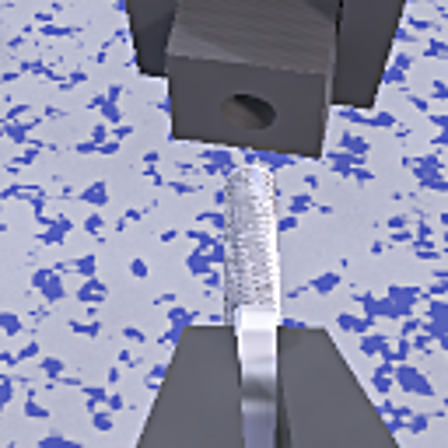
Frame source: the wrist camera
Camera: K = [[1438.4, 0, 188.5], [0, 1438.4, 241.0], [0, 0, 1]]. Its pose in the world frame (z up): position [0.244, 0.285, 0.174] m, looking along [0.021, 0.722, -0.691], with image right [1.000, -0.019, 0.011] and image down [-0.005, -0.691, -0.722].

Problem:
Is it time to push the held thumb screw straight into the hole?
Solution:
Not yet. Tilt the held thumb screw's rear end 9° left and 13° away from the camera, pivoting on its tip. Move the held thumb screw 2.0 mm left. Then push it straight in.

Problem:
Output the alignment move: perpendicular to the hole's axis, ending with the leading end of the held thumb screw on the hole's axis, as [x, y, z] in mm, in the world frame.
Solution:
[-2.0, 0.4, 0.0]

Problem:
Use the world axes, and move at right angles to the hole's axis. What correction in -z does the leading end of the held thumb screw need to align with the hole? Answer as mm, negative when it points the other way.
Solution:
0.0

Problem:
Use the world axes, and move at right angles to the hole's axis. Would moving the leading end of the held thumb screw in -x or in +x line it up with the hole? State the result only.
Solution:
-x

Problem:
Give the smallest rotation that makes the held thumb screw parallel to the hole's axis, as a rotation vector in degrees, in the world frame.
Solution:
[12, 0, -10]

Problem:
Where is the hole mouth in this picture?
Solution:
(248,112)

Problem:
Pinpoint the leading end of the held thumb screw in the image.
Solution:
(250,183)

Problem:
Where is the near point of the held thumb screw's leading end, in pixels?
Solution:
(253,164)

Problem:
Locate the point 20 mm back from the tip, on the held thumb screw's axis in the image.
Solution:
(252,316)

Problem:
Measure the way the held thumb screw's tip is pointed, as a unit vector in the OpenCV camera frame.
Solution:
[0.02, -0.72, 0.69]

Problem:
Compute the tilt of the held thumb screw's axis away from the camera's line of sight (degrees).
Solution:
44

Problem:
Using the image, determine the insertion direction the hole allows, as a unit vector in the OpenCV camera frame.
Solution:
[0.19, -0.83, 0.52]

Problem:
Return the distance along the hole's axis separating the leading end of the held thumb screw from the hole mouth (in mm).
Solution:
9.8

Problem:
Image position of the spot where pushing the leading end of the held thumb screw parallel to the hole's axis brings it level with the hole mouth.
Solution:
(265,114)

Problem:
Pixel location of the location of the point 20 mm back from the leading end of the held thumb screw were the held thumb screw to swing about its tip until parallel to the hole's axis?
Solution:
(218,336)

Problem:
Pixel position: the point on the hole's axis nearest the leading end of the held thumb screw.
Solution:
(233,180)
